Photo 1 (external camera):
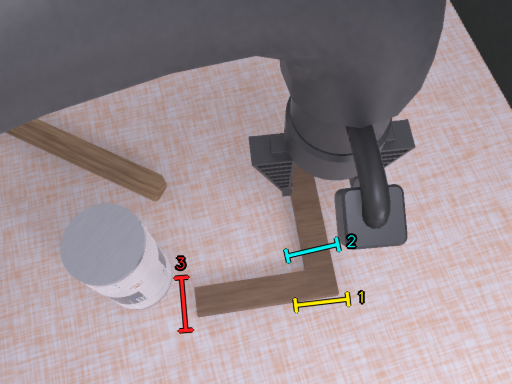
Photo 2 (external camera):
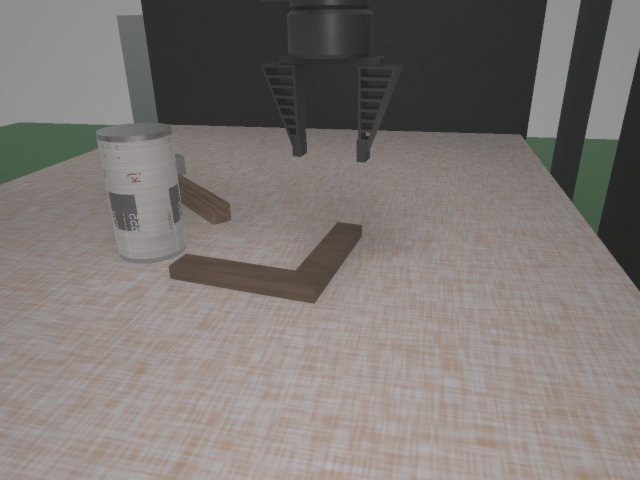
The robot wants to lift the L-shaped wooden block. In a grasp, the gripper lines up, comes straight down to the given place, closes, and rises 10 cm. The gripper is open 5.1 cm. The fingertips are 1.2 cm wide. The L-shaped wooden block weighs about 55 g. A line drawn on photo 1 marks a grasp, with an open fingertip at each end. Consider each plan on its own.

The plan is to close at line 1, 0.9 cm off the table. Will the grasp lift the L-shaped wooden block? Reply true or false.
false

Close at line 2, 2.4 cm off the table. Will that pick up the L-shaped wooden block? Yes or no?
No

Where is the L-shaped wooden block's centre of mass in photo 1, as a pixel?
(286, 254)
